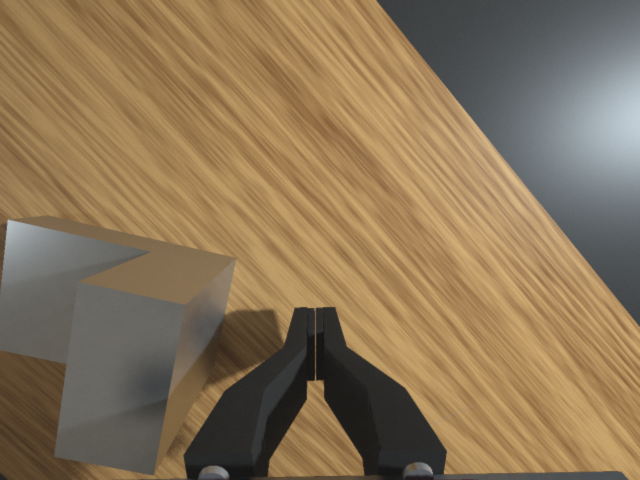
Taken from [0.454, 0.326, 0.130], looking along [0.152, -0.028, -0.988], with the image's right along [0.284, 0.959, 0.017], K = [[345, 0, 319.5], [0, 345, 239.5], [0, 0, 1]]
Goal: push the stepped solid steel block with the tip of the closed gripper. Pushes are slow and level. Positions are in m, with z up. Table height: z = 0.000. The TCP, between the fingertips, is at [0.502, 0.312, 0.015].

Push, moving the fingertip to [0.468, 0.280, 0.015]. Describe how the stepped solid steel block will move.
It slides, and turns counterclockwise by about 10° (seen from above).
